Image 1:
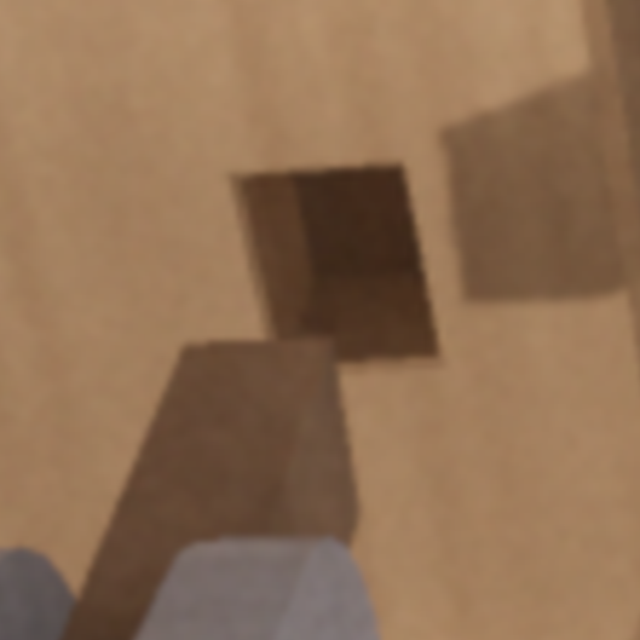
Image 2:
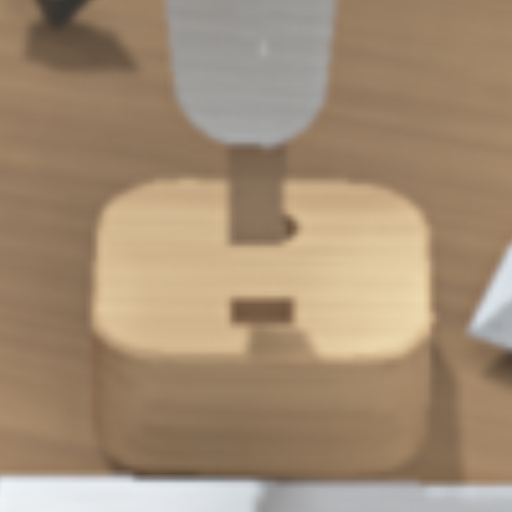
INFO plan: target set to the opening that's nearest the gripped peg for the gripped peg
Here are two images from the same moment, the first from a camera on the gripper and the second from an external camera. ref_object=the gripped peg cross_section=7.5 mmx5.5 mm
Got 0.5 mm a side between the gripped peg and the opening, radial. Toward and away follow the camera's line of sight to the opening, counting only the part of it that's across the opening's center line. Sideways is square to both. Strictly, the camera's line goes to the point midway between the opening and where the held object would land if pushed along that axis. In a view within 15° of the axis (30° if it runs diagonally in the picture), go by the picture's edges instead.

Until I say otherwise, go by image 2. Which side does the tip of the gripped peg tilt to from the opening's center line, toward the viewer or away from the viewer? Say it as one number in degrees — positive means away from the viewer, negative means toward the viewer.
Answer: 0
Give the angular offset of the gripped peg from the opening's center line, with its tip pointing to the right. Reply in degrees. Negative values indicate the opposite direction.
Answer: 0
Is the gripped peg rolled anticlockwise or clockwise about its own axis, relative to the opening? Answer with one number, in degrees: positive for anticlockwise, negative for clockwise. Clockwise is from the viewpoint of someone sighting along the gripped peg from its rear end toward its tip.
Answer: -3
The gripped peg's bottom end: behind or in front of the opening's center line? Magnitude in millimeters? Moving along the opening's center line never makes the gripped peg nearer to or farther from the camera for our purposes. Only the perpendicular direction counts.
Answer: 0.9 mm behind
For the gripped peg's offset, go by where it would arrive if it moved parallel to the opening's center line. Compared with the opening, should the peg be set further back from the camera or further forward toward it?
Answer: Further forward
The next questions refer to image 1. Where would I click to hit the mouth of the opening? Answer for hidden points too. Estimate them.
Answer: (340, 270)
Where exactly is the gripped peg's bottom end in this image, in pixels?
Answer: (274, 429)
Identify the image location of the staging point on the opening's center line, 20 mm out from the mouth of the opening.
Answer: (252, 517)
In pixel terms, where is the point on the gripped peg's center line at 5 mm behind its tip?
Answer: (250, 494)
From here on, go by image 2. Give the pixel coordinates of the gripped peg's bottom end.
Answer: (255, 235)
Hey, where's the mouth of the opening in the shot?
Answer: (262, 310)
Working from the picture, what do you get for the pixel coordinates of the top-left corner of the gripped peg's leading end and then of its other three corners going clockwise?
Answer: (229, 223), (284, 225), (282, 246), (226, 244)
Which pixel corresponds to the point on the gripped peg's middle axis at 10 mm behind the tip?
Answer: (256, 171)
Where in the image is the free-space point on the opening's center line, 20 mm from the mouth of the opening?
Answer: (263, 184)
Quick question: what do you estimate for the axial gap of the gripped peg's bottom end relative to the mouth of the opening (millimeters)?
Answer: 11.4
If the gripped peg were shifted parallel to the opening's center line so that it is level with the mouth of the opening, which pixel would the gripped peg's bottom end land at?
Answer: (255, 306)
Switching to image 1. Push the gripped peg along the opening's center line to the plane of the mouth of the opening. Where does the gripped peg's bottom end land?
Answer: (322, 294)
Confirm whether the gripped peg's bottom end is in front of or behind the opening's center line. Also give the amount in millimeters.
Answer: 1.3 mm behind
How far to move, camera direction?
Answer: 1.3 mm toward the camera.
